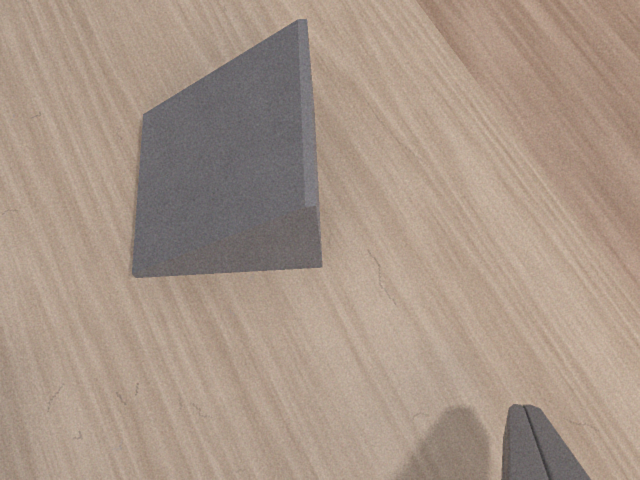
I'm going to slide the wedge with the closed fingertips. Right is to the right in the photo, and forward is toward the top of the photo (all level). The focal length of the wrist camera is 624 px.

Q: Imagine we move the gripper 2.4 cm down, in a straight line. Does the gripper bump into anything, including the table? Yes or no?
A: Yes
